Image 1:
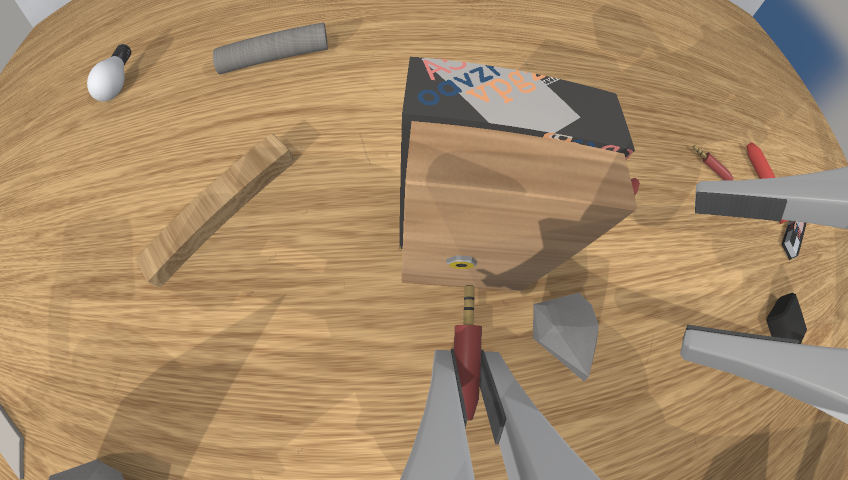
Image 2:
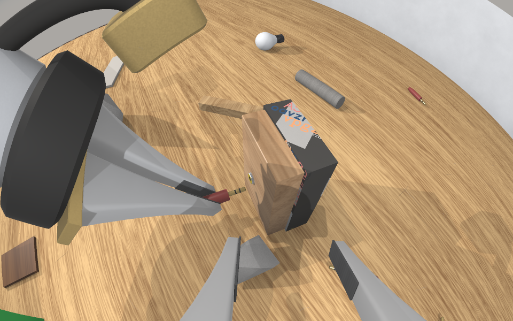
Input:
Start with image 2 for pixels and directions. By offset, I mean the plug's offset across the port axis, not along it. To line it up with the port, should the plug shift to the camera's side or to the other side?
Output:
the camera's side

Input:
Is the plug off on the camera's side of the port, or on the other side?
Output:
the other side

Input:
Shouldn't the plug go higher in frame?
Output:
Yes

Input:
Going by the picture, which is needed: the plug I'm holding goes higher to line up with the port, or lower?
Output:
higher

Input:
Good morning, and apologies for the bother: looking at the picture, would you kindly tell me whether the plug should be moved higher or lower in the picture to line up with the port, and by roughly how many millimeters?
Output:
Higher, by 6.1 mm
